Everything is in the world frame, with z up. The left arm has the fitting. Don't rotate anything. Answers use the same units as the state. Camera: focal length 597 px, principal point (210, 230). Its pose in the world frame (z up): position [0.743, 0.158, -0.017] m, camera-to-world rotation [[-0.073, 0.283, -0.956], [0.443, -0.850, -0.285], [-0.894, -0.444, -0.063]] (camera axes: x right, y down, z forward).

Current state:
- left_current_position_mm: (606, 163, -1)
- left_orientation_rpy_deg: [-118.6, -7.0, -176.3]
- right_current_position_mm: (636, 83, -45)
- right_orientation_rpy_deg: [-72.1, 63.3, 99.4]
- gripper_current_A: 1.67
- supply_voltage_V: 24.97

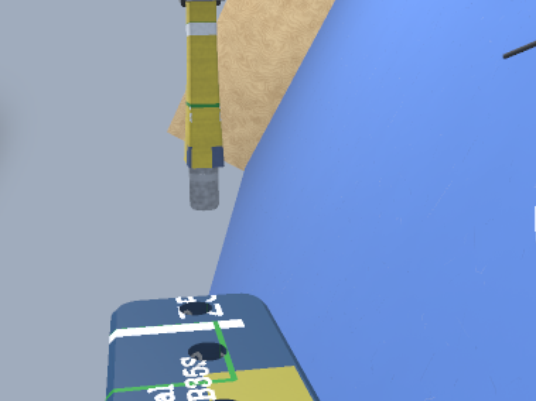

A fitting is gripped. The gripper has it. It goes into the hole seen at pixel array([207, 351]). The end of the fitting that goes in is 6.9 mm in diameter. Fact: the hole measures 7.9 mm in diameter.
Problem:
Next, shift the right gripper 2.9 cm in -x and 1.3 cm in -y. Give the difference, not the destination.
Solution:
(-29, -13, 0)
